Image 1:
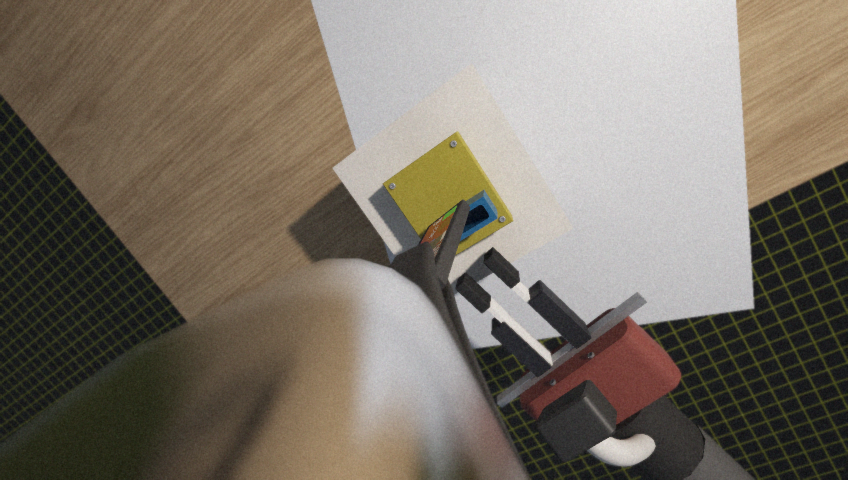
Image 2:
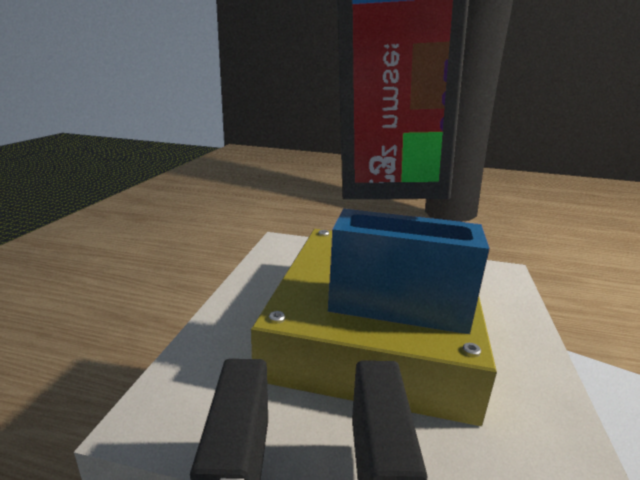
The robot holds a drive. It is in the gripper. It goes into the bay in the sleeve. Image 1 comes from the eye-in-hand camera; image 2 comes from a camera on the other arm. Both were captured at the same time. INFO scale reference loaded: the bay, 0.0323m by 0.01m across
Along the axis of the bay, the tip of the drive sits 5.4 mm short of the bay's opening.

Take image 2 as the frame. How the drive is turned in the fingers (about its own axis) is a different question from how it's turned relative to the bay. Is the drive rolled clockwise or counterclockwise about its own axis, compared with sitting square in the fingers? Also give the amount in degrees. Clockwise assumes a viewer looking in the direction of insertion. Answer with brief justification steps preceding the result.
Across its tip, its midline runs from (342, 195) to (448, 194)
Square in the fingers, that would run from (345, 190) to (449, 199)
So it's rolled about 15° counterclockwise
So: Counterclockwise, 15 degrees
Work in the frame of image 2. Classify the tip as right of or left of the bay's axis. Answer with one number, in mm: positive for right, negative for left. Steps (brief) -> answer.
Tip at (395, 194), bay at (409, 226)
Gap along the axis ≈ 5.4 mm
Pushed straight in, it lands at (392, 212)
Its miss has a component of 18.0 px left
Scale that way ≈ 3.66 px/mm
Offset = 18.0 / 3.66 = 4.9 mm
So: -4.9
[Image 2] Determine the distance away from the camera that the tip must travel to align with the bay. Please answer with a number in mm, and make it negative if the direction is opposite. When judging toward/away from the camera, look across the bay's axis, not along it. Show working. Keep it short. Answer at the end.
Image 2: tip at (395, 194), bay at (409, 226)
Image 1: tip at (448, 217), bay at (464, 223)
Let g be the gap along the axis, d the offset away from image 2's camera, and s the offset to the right in image 2
s ≈ -4.9 mm
In image 2 it looks 8.4 mm out along the axis: 0.93 g + 0.37 d + 0.01 s = 8.4
In image 1 it looks -1.2 mm out along the axis: 0.26 g - 0.66 d - 0.71 s = -1.2
Solving: g = 5.4 mm, d = 9.2 mm
So: -9.2
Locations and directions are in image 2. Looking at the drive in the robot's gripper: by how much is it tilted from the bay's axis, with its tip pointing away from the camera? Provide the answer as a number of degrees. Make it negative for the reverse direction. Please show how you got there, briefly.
If it were straight, the drive would be seen about 72° from end-on
It's seen about 70° from end-on
Its back end leans 72 - 70 = 2° closer to the camera, so its tip points farther from the camera
So: 2
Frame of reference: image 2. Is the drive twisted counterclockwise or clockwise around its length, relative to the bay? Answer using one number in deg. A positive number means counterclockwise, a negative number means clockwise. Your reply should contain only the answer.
6
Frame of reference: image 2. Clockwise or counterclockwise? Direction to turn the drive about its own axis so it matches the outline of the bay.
Clockwise
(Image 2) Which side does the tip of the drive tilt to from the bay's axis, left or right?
Right
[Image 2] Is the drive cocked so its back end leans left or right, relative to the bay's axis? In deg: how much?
Left, 5 degrees
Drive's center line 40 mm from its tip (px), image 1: (437, 241)
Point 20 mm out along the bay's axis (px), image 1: (461, 232)
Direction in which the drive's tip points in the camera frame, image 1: [0.20, -0.36, 0.91]
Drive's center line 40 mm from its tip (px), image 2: (400, 38)
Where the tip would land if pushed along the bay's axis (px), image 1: (449, 215)
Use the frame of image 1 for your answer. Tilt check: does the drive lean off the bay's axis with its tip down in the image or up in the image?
Up
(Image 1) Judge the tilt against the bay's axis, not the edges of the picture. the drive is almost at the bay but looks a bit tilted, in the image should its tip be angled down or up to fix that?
its tip should be angled down.
